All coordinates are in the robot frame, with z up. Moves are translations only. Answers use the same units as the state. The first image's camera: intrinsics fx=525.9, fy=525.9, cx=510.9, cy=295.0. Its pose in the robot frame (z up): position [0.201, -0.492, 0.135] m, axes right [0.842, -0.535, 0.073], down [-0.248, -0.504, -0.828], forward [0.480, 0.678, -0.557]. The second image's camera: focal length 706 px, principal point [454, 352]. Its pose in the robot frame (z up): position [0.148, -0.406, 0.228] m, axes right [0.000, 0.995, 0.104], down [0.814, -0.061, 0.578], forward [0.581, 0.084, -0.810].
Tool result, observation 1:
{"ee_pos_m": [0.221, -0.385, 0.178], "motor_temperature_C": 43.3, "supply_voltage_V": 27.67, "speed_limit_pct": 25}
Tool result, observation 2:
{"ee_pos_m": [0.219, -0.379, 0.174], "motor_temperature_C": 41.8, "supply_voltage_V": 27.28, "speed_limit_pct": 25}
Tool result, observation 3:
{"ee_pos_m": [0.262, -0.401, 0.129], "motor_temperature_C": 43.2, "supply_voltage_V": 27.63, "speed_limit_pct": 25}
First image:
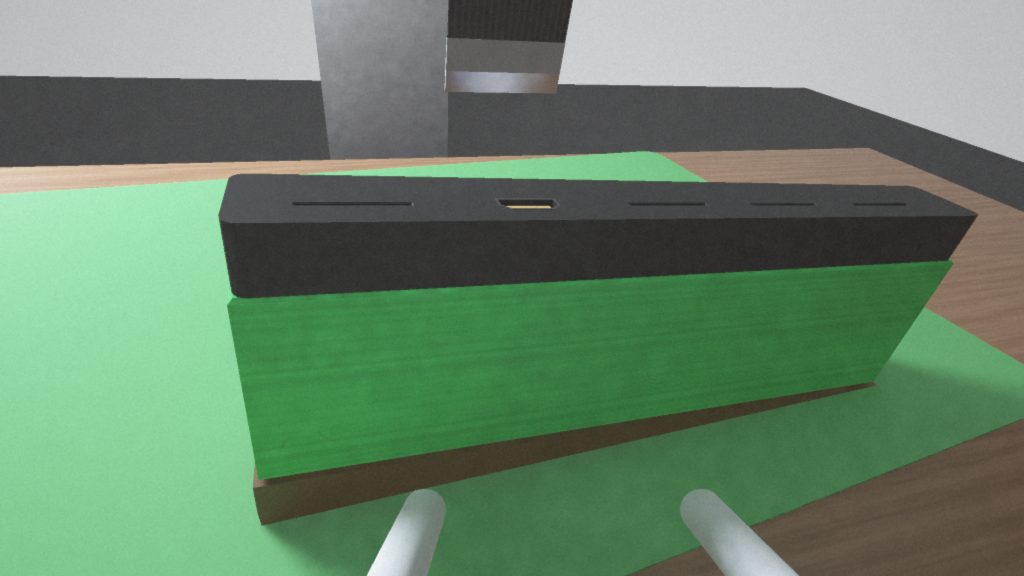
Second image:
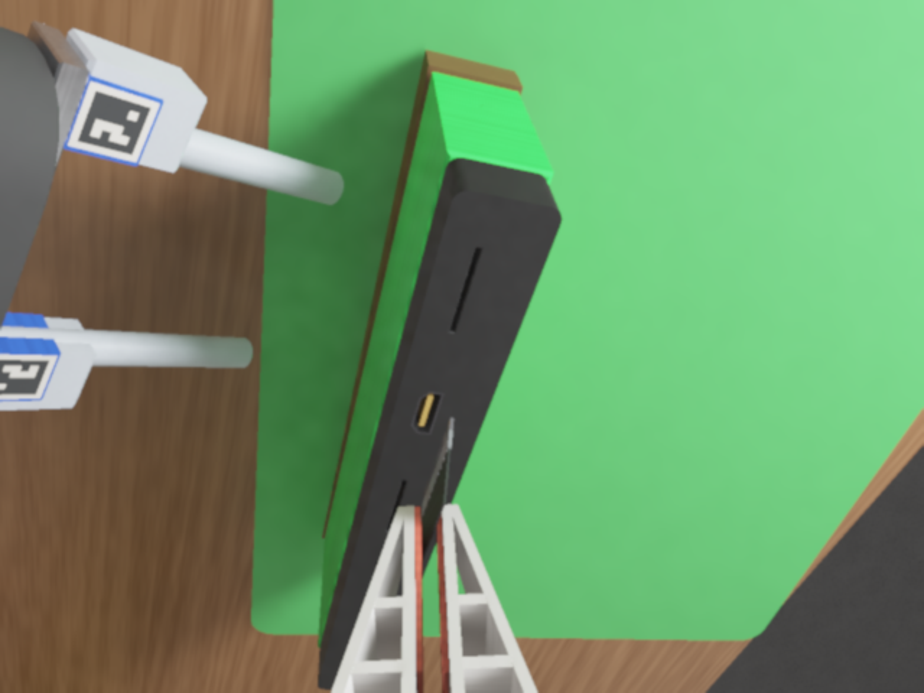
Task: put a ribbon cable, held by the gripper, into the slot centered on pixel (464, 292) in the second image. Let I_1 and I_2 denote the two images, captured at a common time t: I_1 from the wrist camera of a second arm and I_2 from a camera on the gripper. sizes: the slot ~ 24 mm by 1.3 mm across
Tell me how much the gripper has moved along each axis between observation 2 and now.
[0.043, -0.022, -0.045]
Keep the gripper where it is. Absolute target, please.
[0.262, -0.401, 0.129]
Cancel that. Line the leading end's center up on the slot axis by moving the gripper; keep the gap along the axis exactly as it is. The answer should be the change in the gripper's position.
[-0.028, 0.008, 0.002]
